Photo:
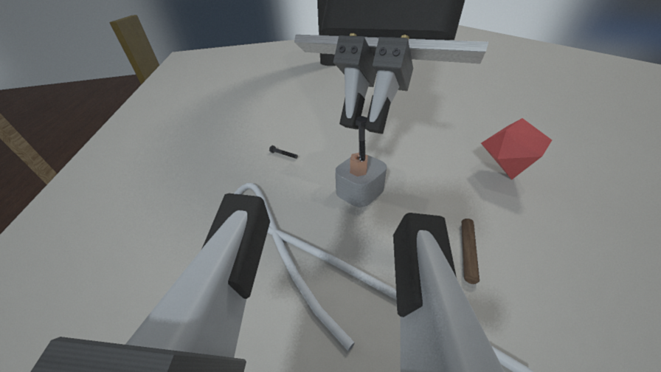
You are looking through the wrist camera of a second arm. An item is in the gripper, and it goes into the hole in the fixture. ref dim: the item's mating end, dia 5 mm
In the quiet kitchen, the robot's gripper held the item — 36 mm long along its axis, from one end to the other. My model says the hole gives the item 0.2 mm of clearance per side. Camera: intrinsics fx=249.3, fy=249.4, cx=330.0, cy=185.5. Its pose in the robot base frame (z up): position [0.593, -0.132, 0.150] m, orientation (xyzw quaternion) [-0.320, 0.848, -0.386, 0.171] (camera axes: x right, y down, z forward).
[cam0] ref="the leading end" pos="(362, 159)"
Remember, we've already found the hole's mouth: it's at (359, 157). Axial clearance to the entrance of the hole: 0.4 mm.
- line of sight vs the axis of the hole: 57°
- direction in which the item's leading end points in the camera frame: [0.10, 0.71, 0.70]
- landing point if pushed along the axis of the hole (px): (362, 159)
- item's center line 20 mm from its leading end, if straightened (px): (363, 136)
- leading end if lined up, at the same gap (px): (359, 156)
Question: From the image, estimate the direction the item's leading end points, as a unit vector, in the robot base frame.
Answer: [0.01, -0.10, -0.99]
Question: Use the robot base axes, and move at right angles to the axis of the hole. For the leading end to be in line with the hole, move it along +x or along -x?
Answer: +x
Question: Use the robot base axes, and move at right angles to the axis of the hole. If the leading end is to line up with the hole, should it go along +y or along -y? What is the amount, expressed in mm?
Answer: 1.5 mm -y
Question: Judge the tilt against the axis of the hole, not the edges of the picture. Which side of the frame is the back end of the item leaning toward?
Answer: Left
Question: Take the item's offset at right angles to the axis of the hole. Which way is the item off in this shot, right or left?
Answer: It's off to the right.
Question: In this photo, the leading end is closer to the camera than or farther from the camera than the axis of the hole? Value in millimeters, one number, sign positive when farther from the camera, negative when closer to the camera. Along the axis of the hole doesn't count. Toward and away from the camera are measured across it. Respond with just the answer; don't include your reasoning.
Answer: -3.8
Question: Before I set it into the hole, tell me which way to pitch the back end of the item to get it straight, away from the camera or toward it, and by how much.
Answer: Away from the camera by 5°
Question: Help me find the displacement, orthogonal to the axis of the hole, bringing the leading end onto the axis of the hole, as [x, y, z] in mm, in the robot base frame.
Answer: [4.3, -1.5, 0.0]
